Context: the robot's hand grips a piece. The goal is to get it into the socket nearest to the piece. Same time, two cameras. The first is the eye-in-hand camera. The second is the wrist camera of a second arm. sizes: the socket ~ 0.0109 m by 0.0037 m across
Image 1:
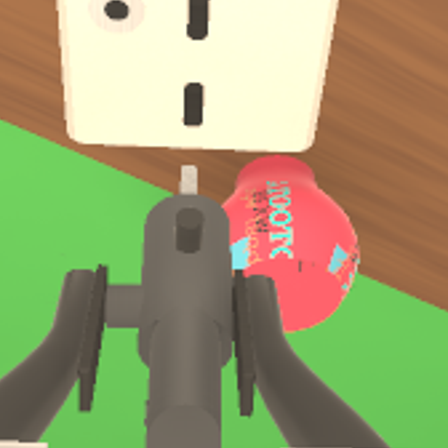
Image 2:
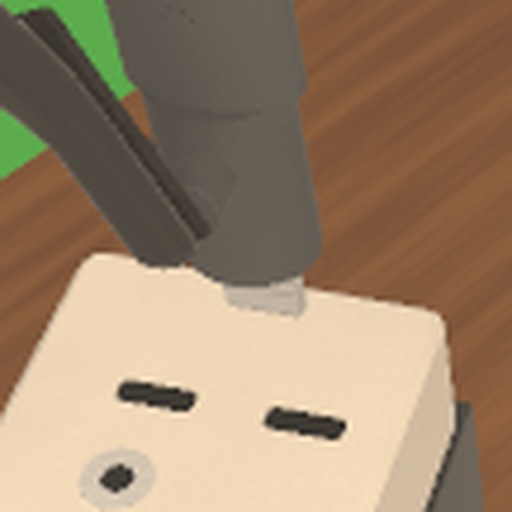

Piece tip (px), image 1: (188, 185)
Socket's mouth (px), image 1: (193, 105)
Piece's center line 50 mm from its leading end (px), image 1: (183, 440)
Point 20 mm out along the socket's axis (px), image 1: (192, 179)
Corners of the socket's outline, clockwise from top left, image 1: (184, 82), (204, 83), (202, 127), (182, 126)
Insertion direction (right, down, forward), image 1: [-0.01, -0.74, 0.68]
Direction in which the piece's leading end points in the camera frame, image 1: [-0.01, -0.73, 0.68]
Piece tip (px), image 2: (267, 304)
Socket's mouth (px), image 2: (304, 423)
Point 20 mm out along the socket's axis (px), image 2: (281, 316)
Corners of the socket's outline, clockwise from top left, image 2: (270, 405), (348, 420), (340, 441), (260, 427)
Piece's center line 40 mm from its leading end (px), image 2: (205, 34)
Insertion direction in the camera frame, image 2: [0.02, 0.54, 0.84]
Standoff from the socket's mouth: 23 mm
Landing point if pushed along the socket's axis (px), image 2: (294, 425)
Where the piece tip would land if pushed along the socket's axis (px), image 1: (190, 100)

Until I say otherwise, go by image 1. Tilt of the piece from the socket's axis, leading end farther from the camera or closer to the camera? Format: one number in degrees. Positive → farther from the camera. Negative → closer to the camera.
0

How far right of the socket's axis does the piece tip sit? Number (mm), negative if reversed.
-1

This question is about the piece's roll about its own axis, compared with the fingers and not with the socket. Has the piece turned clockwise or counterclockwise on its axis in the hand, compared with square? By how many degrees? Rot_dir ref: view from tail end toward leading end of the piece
0 deg

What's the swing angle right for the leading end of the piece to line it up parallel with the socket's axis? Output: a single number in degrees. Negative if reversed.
0

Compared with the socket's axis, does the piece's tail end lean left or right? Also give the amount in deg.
0 deg

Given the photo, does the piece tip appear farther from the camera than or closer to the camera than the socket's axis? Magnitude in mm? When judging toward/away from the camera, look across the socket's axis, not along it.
Closer, 1 mm

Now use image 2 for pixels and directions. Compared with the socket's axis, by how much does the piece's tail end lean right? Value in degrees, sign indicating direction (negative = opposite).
0

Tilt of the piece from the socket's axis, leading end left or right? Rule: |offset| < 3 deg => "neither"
neither

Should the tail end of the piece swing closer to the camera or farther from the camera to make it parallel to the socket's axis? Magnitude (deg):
0 deg
